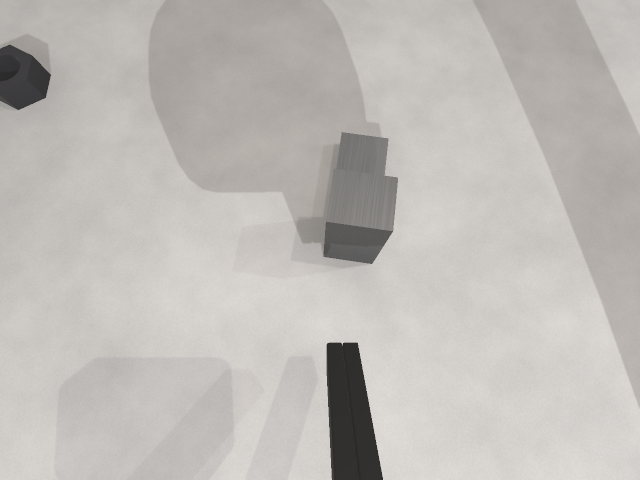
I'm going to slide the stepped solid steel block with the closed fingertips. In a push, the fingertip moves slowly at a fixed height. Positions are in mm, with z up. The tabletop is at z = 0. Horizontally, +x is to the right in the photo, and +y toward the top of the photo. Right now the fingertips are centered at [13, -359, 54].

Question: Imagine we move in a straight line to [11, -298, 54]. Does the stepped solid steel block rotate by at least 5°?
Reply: Yes

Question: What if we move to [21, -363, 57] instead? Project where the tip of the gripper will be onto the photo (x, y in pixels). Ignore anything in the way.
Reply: [363, 371]

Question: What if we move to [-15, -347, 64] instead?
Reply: [269, 325]

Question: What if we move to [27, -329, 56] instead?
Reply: [377, 281]

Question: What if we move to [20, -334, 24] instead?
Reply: [352, 304]
